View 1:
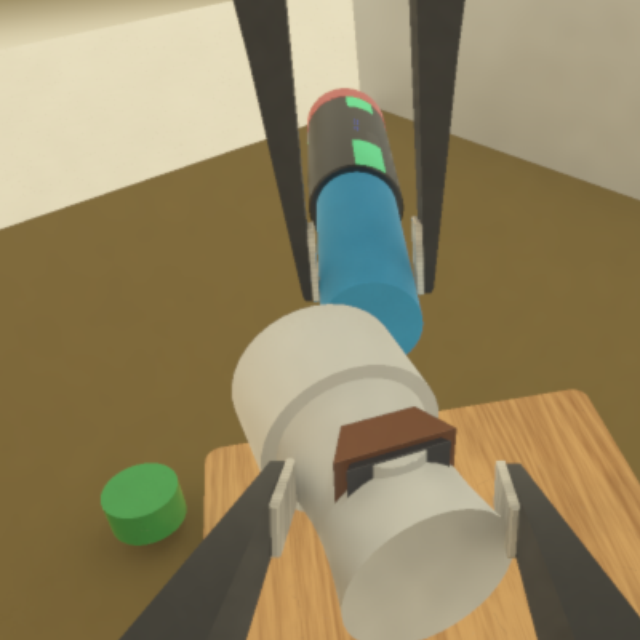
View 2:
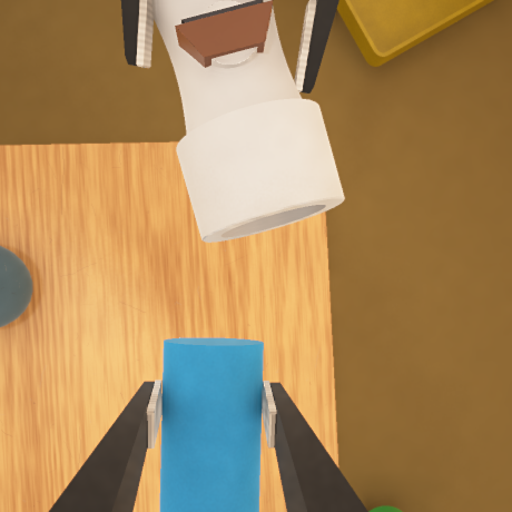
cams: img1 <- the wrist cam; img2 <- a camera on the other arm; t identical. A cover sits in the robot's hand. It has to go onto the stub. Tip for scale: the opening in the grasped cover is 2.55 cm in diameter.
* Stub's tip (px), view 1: (372, 326)
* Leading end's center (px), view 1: (316, 377)
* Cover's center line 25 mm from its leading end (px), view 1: (360, 455)
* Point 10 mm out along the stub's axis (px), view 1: (375, 350)
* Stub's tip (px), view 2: (214, 341)
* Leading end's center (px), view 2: (273, 221)
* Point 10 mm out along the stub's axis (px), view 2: (215, 301)
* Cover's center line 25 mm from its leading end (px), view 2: (244, 117)
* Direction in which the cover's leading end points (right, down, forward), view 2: [0.27, 0.96, 0.04]
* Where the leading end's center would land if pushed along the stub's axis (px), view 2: (269, 345)
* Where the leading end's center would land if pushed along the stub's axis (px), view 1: (314, 301)

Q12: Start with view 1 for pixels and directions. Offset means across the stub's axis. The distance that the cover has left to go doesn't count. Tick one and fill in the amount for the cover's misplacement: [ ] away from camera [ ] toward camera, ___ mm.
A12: Toward camera, 8.3 mm

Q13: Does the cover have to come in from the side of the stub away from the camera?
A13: No

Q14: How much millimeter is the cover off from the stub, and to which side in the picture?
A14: 13.1 mm to the left

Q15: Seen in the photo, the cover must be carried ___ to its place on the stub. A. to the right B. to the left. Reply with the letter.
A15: A

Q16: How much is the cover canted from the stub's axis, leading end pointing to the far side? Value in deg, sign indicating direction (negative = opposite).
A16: 0

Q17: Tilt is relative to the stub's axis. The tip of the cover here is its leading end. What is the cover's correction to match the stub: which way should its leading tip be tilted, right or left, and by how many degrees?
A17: Right, 17 degrees

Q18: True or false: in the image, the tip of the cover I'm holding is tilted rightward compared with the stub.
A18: False

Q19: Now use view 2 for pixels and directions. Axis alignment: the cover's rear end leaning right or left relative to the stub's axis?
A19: Left

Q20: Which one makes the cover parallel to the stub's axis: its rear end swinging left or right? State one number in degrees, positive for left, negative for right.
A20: -17
